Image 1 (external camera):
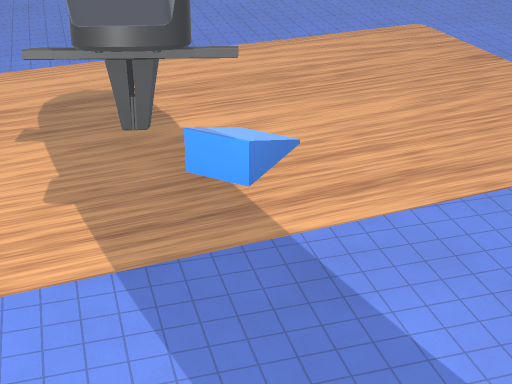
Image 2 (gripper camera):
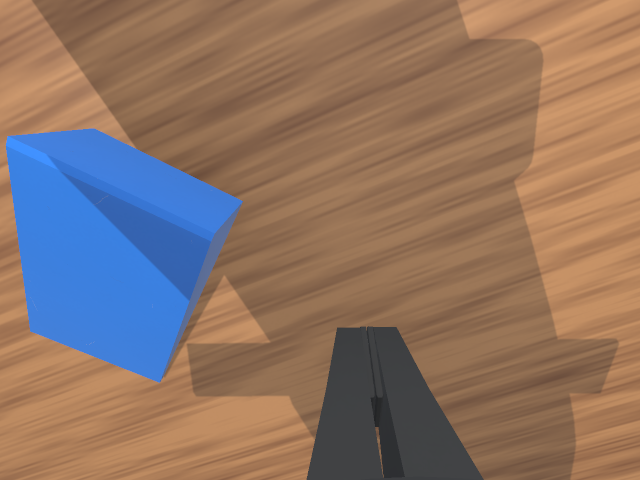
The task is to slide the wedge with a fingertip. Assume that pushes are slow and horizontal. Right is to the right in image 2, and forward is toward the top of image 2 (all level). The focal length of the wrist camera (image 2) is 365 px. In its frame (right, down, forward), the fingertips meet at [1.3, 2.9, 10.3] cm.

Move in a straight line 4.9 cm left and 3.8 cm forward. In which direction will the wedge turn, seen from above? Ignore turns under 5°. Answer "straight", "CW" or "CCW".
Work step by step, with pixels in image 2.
The push goes from [365, 341] to [174, 208].
In image 2, it goes mostly left.
The center of mass is at [125, 254]. Projected to the push's height, it's at [121, 258].
The push's line passes above the center of mass.
Pushing left, above the center of mass, turns it counterclockwise.
Answer: CCW

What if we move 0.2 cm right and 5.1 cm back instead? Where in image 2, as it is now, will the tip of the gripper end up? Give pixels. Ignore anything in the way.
[365, 473]

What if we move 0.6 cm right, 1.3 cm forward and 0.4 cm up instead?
[391, 309]
